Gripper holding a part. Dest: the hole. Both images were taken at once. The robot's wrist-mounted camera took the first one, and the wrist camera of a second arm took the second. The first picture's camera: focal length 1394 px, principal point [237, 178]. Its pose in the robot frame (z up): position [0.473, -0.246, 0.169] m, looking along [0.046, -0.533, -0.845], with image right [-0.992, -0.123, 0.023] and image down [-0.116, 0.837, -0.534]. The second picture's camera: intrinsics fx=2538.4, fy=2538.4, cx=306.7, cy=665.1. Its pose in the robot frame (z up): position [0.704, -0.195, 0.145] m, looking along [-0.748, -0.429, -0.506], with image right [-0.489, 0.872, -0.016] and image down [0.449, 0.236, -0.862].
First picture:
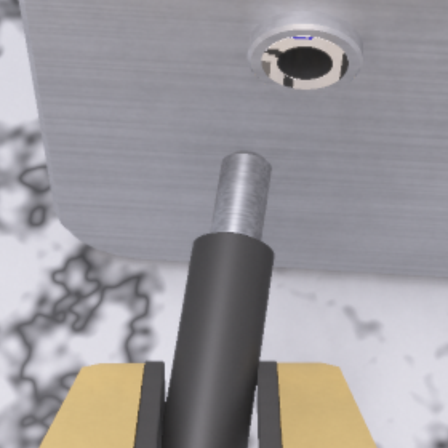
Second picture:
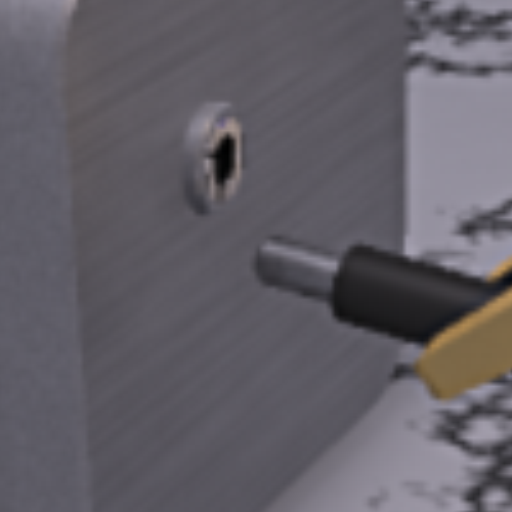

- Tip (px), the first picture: [247, 159]
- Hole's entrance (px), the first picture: [304, 63]
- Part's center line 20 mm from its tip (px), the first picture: [221, 330]
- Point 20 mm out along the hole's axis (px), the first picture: [299, 225]
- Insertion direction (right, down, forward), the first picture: [0.05, -0.84, 0.53]
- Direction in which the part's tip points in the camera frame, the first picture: [0.14, -0.88, 0.46]
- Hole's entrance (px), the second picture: [224, 160]
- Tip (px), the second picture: [262, 257]
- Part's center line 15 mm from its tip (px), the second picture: [383, 292]
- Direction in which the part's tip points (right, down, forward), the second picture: [-0.86, -0.31, 0.40]
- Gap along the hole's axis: 7.2 mm
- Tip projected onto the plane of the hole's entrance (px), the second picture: [204, 248]
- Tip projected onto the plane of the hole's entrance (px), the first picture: [251, 105]
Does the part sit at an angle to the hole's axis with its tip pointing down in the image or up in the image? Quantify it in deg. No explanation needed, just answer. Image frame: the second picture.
Up, 6.1 degrees
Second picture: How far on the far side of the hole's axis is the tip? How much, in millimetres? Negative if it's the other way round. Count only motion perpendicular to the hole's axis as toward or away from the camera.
-1.9
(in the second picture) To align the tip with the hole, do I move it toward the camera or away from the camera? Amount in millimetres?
Away, 1.9 mm
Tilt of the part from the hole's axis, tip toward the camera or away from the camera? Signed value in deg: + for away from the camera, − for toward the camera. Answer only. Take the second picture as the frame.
2.6
